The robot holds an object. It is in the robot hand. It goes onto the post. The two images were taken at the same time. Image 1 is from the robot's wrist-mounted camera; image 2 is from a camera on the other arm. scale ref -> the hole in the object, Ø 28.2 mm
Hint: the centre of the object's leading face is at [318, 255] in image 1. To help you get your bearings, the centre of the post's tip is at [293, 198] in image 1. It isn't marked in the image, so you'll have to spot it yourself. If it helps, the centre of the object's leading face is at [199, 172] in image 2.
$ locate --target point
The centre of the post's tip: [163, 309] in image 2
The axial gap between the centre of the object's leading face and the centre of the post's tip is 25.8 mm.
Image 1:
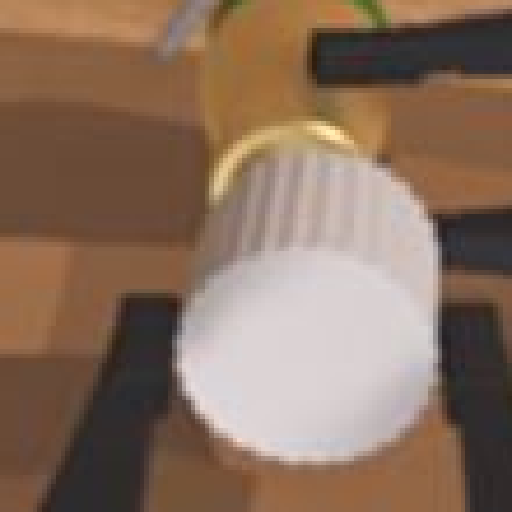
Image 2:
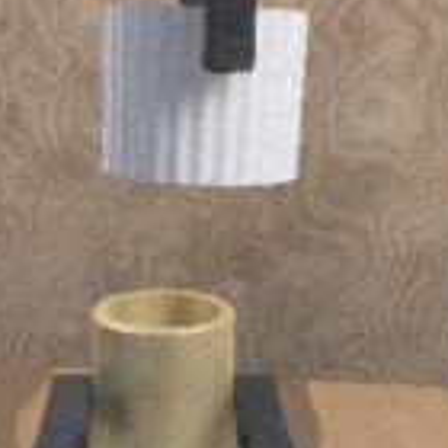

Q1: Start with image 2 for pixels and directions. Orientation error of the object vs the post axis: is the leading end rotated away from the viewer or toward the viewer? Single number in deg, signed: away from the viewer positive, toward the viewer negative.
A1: -3.4
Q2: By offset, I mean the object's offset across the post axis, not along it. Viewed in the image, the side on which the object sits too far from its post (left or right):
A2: Right
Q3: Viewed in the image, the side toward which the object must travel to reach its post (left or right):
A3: Left
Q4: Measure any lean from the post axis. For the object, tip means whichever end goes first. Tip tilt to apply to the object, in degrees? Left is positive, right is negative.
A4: -1.7°
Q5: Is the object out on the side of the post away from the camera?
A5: No
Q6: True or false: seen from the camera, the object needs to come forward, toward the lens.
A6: False
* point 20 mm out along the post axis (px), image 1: [290, 267]
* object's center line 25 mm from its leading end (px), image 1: [306, 354]
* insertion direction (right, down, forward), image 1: [0.03, -0.58, 0.82]
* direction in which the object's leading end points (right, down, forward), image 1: [0.08, -0.55, 0.83]
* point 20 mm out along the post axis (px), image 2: [163, 202]
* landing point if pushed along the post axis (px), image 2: [197, 315]
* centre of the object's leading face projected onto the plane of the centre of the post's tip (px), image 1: [319, 166]
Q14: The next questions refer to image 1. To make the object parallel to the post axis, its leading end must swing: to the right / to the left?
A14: left
